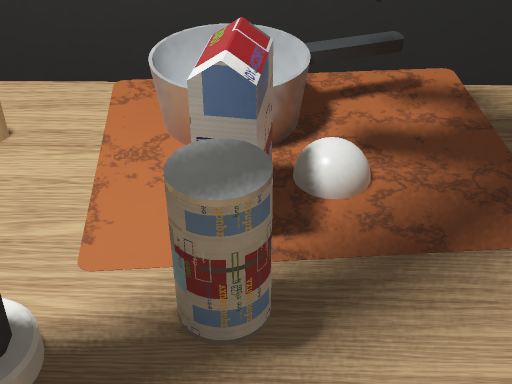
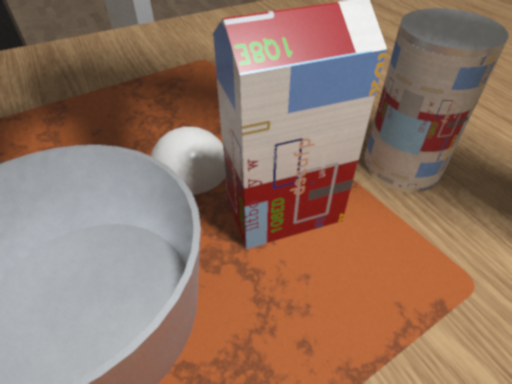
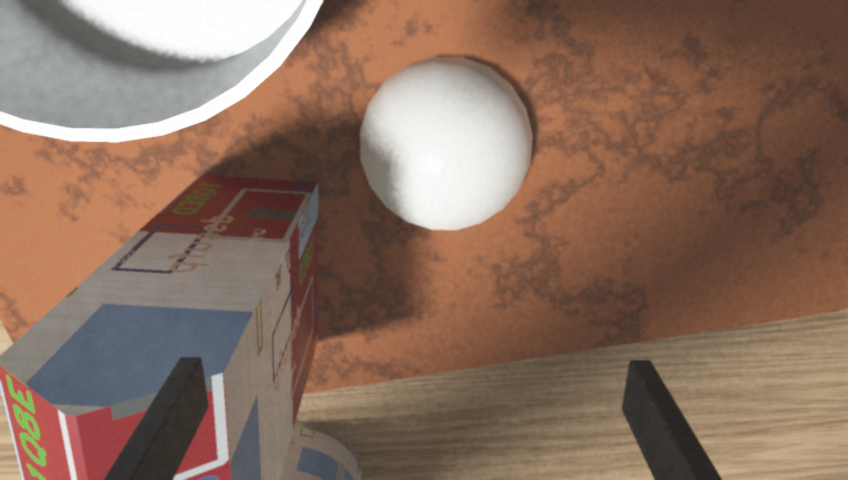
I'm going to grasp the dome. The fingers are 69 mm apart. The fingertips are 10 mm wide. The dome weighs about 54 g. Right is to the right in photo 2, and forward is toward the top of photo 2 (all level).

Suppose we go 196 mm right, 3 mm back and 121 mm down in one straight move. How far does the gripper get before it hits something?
About 42 mm
